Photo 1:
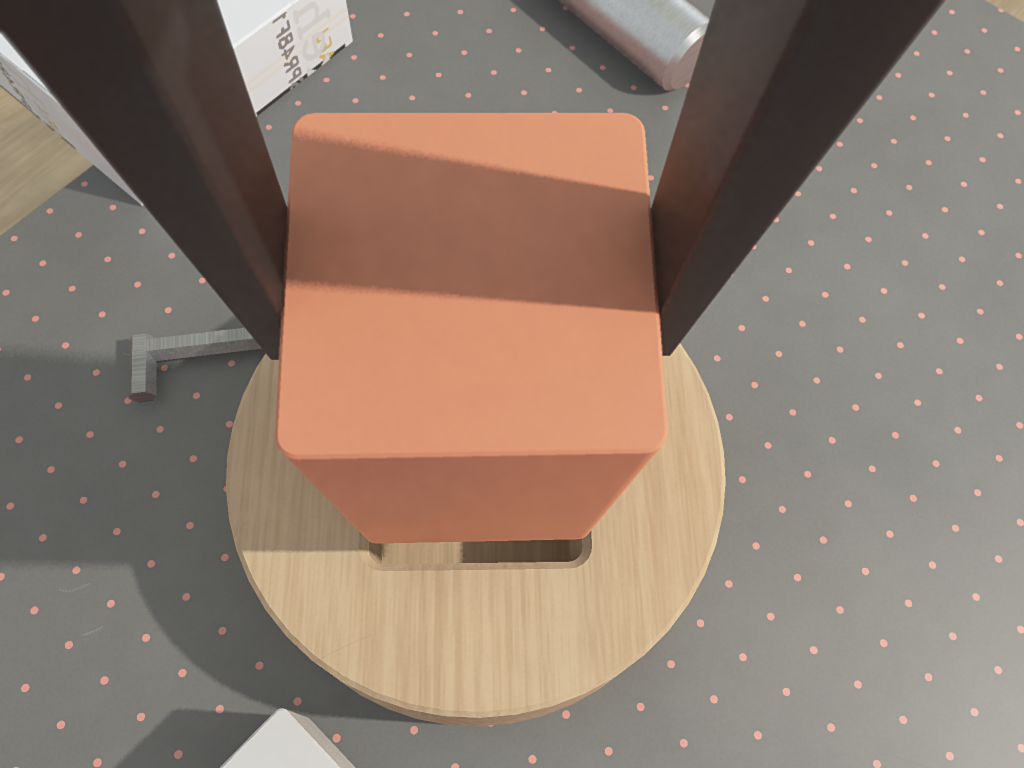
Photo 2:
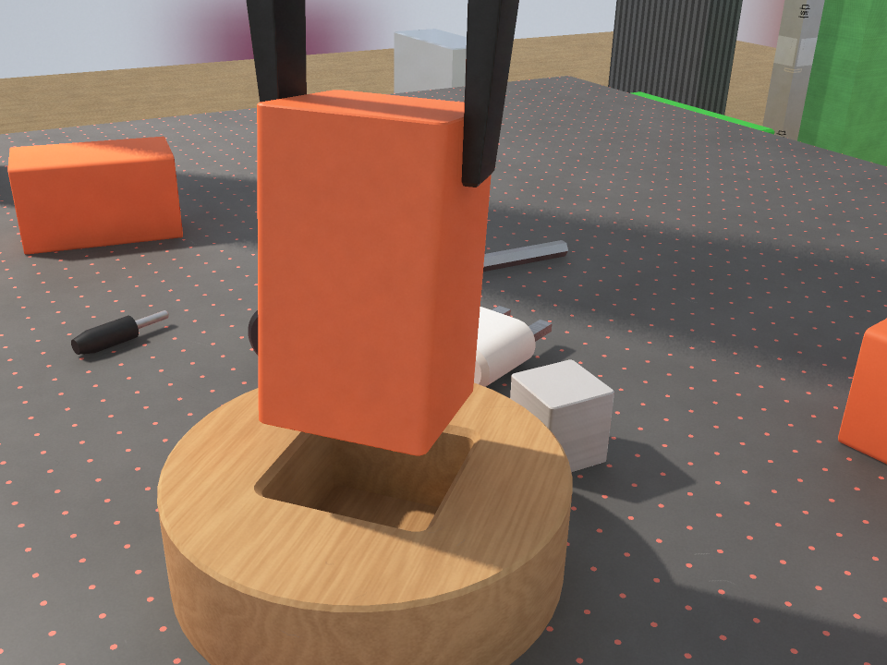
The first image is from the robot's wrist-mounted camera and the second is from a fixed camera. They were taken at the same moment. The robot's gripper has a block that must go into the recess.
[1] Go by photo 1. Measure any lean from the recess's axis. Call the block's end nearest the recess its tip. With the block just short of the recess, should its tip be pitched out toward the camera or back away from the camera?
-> Out toward the camera
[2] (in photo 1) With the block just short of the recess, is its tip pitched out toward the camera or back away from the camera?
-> Back away from the camera
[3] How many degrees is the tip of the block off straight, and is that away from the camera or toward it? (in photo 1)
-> 7°, away from the camera
